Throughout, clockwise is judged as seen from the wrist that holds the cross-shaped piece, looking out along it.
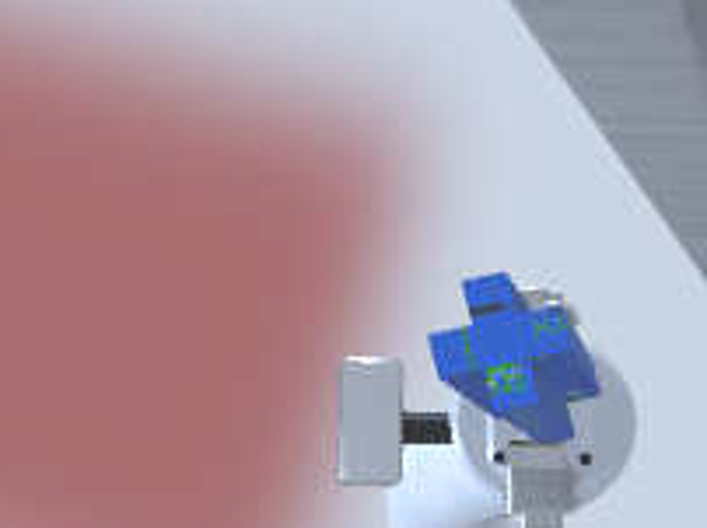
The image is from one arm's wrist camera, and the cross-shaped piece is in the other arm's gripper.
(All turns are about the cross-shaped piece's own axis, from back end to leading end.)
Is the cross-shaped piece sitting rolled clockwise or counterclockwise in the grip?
Clockwise
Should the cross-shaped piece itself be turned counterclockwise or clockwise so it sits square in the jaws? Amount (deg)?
Counterclockwise, 14°
